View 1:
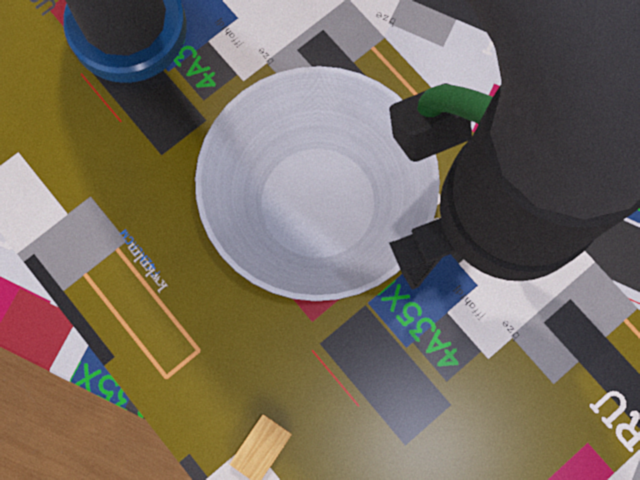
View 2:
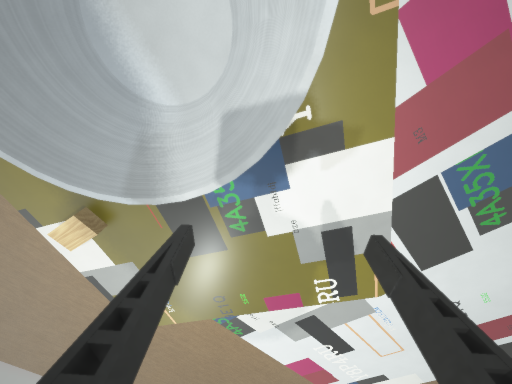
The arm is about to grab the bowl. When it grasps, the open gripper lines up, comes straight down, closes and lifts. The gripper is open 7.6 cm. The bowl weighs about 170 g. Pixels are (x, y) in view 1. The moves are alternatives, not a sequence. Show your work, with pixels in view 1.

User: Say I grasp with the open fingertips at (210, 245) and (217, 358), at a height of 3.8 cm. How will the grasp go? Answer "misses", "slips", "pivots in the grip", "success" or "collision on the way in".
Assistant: Way in: a finger hits the bowl at (211, 237).
Answer: collision on the way in

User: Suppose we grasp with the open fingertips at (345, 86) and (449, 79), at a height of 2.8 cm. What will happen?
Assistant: Way in: a finger hits the bowl at (346, 70).
Answer: A finger hits the bowl on the way in.
